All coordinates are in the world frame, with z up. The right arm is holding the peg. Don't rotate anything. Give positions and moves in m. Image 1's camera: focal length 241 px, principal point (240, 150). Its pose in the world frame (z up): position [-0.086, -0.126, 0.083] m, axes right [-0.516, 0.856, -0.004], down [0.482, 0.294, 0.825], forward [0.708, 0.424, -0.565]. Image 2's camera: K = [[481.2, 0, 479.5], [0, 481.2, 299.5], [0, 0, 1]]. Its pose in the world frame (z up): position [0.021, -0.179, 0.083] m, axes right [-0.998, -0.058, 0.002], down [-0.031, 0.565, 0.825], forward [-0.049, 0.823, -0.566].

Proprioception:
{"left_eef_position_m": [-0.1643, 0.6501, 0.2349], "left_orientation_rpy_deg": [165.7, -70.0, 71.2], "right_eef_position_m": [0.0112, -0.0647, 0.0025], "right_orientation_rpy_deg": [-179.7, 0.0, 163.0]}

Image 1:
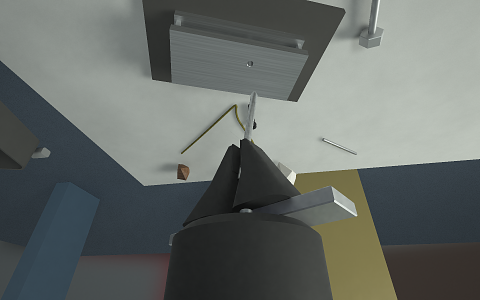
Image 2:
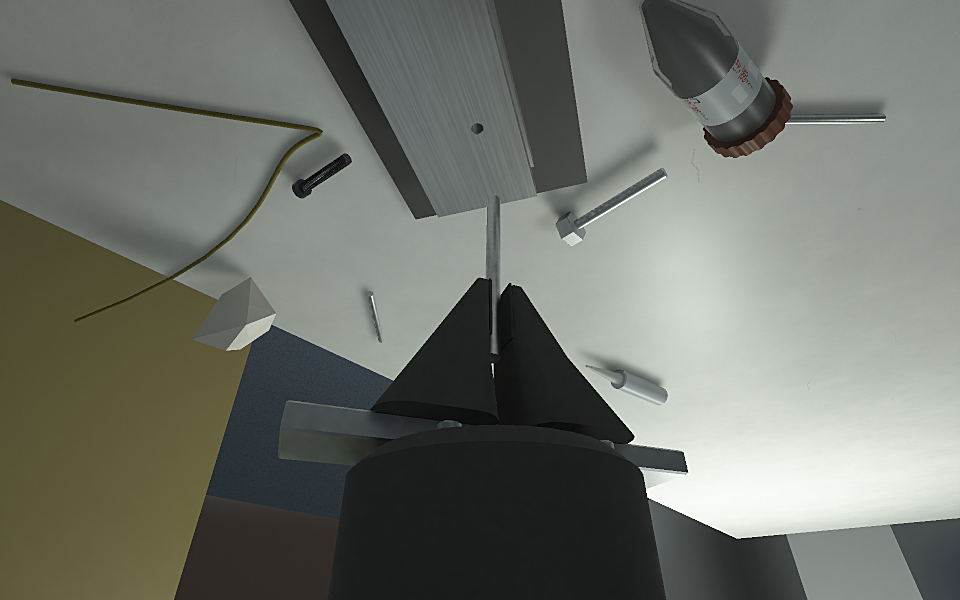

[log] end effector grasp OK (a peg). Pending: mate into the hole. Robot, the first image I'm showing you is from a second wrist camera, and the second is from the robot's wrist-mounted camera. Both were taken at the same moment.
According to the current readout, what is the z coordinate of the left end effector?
0.2349
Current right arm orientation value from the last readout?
[-179.7, 0.0, 163.0]
